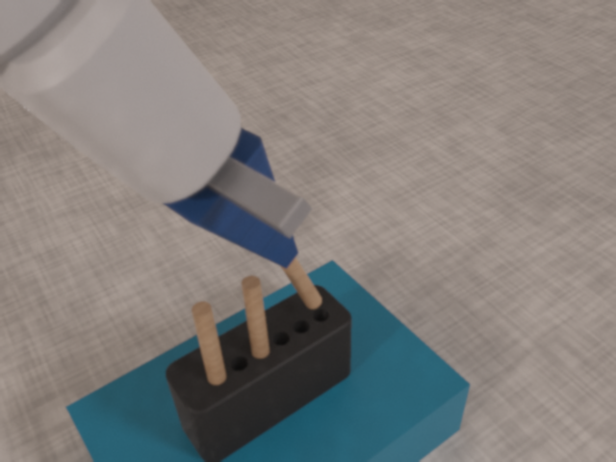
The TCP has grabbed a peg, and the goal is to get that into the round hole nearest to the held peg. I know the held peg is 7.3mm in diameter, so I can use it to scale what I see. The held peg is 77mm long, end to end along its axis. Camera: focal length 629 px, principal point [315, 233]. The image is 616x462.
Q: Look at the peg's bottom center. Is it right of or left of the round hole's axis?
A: Left
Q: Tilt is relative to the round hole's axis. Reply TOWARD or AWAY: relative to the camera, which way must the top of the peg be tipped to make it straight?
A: AWAY
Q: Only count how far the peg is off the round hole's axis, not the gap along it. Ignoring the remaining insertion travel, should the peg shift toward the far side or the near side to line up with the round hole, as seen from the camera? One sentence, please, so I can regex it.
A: It should shift toward the near side.
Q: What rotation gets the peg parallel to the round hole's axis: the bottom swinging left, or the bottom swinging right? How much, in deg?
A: Left, 17 degrees
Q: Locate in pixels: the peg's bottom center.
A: [313, 301]
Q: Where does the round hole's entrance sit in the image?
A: [320, 315]
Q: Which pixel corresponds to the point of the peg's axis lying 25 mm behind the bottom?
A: [293, 270]
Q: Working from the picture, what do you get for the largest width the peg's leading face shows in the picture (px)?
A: 17 px
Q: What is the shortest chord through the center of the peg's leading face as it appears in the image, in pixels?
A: 13 px
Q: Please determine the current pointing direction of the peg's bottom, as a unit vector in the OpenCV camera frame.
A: [0.32, 0.58, 0.75]
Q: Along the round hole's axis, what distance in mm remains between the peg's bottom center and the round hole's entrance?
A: 8.2 mm
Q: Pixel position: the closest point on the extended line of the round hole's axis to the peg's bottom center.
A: [320, 303]
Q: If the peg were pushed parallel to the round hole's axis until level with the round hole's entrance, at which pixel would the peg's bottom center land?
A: [314, 313]
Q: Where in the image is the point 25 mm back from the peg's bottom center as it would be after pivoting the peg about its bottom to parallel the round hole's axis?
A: [311, 260]
